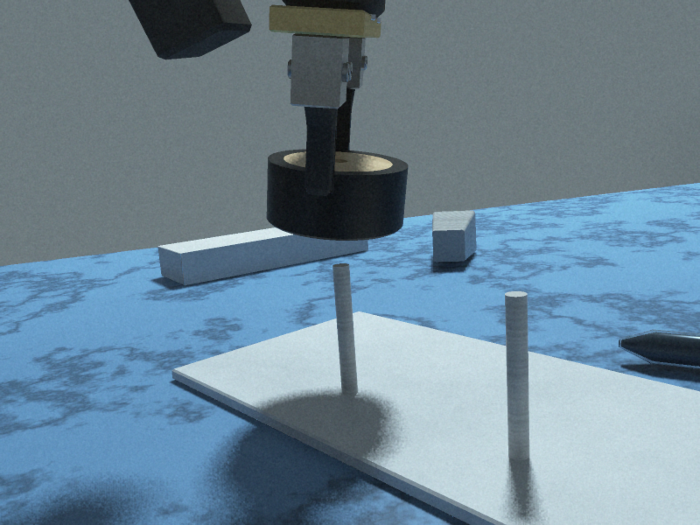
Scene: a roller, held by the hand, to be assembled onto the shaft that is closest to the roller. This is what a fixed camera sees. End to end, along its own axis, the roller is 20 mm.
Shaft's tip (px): (340, 265)
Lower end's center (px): (334, 221)
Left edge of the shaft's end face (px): (332, 265)
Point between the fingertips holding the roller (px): (329, 176)
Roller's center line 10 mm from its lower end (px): (336, 191)
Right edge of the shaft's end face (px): (349, 264)
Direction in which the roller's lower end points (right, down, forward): [-0.06, 0.95, 0.32]
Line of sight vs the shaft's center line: 78°
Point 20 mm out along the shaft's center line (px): (336, 200)
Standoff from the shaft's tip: 11.9 mm
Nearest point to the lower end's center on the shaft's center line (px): (338, 227)
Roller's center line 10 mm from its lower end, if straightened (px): (332, 190)
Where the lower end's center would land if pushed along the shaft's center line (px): (337, 257)
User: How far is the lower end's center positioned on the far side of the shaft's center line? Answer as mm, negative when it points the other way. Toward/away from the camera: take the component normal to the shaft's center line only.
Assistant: 13.2
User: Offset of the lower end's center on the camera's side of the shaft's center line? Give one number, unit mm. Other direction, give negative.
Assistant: -13.2
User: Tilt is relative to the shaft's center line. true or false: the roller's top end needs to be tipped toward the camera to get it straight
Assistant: false
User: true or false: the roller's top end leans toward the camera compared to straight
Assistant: true
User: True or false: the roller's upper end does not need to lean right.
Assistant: true
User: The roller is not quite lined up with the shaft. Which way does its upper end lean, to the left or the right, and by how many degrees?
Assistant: To the right, 7°
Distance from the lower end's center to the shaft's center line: 13.2 mm
